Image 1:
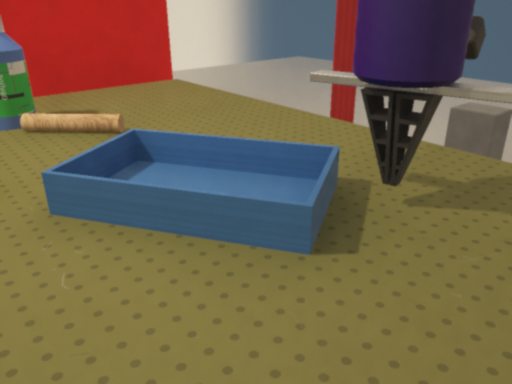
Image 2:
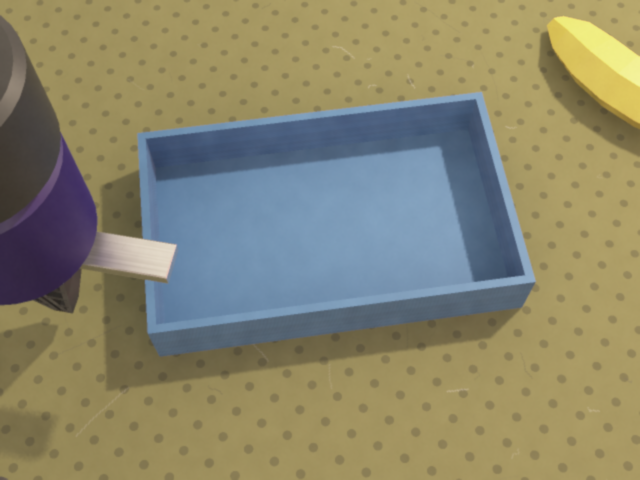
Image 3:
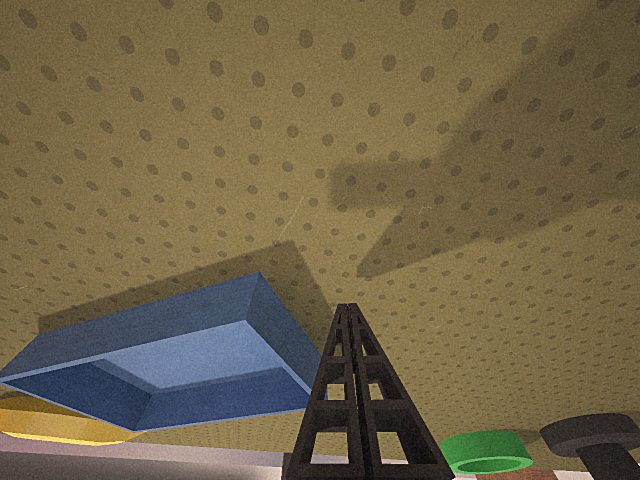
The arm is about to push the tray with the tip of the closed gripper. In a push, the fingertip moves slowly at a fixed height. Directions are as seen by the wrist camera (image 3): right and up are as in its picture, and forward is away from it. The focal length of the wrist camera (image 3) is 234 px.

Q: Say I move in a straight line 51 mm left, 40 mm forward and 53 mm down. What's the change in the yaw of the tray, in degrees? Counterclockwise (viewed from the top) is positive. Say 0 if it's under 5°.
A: -13

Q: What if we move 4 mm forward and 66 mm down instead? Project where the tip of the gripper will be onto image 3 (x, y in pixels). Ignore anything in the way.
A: (346, 428)
